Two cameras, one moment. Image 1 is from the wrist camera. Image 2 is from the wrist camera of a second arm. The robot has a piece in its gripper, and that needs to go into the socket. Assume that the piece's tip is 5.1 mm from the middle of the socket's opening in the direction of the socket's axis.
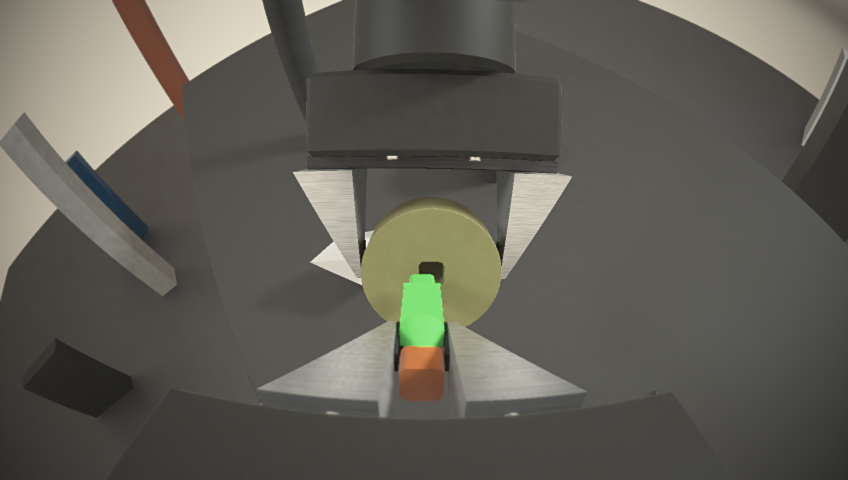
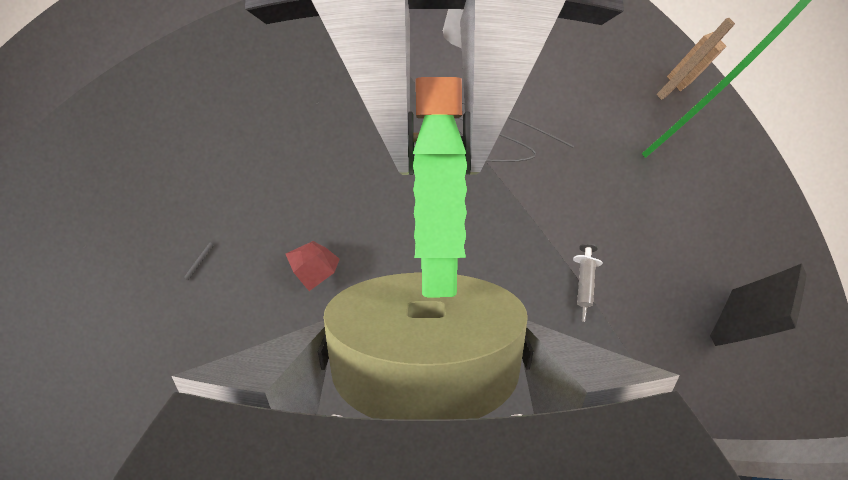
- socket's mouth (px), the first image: (431, 273)
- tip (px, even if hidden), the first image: (421, 284)
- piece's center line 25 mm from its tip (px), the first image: (421, 314)
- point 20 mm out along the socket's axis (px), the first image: (431, 295)
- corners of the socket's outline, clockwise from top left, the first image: (418, 262), (444, 262), (443, 285), (418, 284)
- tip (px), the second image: (438, 290)
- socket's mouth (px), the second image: (426, 309)
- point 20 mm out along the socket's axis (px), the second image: (426, 248)
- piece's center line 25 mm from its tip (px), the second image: (439, 213)
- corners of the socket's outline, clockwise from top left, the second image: (408, 301), (443, 301), (445, 317), (407, 317)
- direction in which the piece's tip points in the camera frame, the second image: [0.01, 0.97, 0.25]
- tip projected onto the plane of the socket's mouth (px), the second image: (438, 305)
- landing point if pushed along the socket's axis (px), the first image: (422, 279)

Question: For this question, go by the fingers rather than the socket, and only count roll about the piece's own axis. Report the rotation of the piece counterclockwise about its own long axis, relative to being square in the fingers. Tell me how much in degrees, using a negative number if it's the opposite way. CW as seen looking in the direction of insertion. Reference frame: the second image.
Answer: 0

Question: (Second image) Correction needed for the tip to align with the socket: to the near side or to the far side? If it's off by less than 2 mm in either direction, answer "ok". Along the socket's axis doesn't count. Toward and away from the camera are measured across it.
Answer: near side

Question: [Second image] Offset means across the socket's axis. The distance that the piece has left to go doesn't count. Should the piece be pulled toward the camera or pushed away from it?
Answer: pulled

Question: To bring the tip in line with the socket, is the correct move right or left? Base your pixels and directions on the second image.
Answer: left

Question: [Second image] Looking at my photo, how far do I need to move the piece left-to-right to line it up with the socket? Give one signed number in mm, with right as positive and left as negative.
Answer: -4.0 mm

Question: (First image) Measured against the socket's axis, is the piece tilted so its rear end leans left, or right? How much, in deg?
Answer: 1° right
